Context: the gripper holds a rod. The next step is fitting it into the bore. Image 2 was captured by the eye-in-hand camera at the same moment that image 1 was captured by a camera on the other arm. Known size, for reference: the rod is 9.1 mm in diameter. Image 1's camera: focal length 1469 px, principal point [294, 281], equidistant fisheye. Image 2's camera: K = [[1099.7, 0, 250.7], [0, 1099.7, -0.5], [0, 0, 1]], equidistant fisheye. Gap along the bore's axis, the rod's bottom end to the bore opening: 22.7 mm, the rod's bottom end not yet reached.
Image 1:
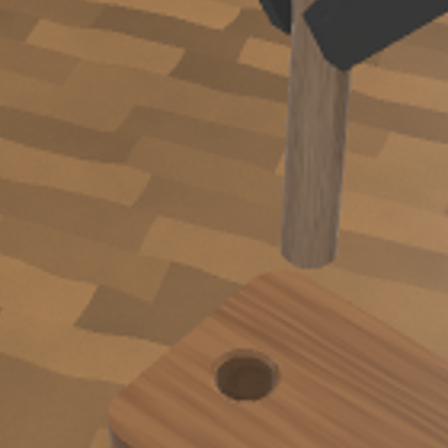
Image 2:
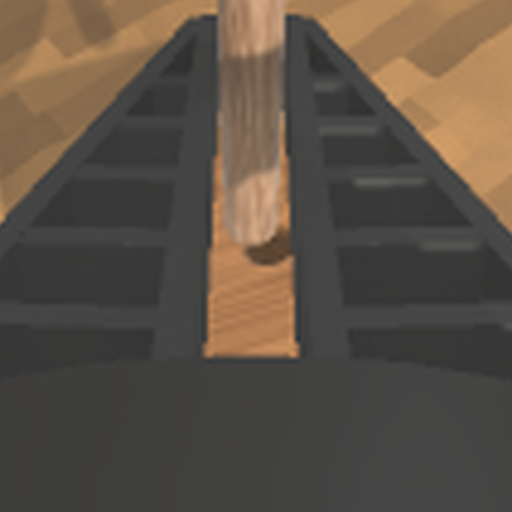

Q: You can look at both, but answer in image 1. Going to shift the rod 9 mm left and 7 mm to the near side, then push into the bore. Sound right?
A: Not yet. Swing the rod's top 8° to the near side, pivoting on its lower end. Then make that move, and slide it straight in.
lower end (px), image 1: [308, 256]
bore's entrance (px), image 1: [245, 375]
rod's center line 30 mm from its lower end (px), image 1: [318, 94]
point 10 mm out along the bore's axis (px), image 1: [247, 335]
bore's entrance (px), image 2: [268, 240]
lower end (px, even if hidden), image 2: [251, 224]
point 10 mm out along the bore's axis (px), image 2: [262, 212]
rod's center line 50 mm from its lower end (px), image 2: [251, 46]
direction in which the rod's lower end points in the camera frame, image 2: [0.00, 0.65, 0.76]
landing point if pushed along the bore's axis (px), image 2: [265, 289]
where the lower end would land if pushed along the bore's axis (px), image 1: [299, 350]
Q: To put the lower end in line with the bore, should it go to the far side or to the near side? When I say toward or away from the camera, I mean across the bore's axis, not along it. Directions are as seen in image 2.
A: far side
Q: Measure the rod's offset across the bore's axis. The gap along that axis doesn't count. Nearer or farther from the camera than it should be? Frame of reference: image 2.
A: nearer
